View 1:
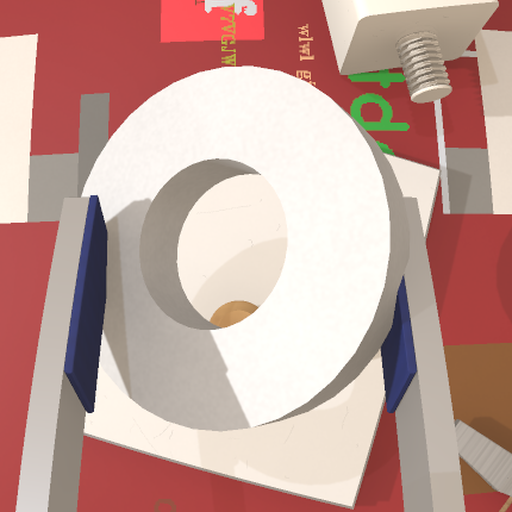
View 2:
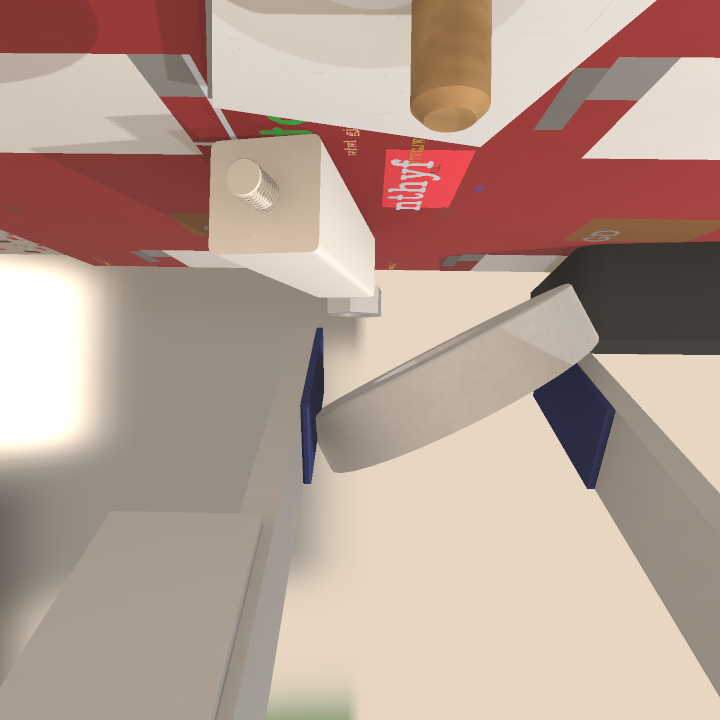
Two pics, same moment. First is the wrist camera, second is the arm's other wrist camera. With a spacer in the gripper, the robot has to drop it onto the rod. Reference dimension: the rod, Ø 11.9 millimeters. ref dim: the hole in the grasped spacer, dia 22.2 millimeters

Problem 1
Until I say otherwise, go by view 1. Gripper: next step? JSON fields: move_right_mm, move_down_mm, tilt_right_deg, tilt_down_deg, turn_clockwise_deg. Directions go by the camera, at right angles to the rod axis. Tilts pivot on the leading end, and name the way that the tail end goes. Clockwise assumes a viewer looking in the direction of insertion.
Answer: {"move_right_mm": -0.7, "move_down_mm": 10.5, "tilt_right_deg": 29, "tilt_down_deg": 0, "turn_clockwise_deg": 0}
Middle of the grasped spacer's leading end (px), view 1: (243,251)
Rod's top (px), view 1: (238,331)
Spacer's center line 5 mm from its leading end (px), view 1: (225,247)
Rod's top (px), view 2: (449,120)
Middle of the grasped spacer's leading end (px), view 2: (432,352)
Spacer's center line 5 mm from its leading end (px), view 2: (446,378)
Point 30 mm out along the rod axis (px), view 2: (446,320)
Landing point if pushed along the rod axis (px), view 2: (435,150)
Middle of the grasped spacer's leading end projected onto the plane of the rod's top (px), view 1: (242,276)
